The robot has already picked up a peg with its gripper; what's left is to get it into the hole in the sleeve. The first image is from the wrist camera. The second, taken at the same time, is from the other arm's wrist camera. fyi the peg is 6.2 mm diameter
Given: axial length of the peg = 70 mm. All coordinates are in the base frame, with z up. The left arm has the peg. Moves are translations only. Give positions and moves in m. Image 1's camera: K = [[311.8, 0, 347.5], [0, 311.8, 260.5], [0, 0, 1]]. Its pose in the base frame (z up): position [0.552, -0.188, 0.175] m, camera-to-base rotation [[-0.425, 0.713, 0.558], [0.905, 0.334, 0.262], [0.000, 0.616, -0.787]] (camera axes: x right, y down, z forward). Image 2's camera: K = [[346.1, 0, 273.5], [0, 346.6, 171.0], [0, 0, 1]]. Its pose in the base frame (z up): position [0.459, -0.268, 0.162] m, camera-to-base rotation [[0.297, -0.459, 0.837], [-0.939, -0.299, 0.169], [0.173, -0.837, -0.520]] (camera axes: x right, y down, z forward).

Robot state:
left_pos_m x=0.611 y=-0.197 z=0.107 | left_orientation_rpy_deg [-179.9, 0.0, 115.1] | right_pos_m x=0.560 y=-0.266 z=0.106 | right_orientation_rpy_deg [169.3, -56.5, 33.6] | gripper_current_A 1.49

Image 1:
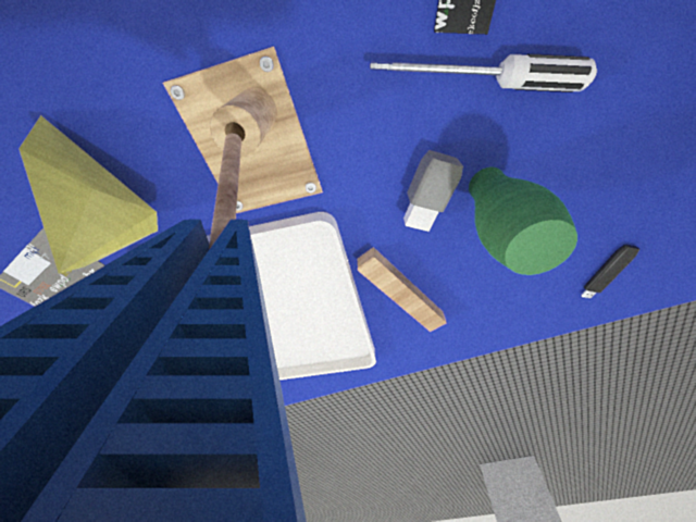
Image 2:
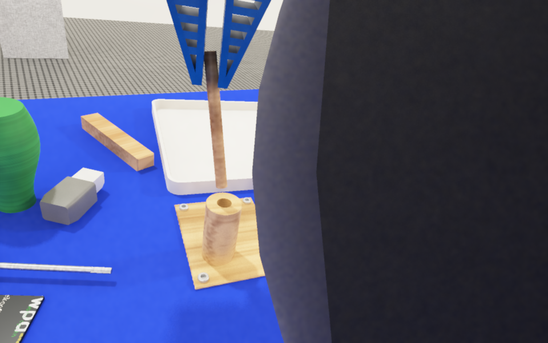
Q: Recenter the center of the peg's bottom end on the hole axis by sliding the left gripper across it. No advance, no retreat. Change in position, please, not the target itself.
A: x=0.001 y=-0.002 z=0.000
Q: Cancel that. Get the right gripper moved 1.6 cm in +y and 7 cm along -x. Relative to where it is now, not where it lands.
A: x=-0.070 y=0.016 z=0.000
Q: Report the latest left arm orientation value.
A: [-179.9, 0.0, 115.1]
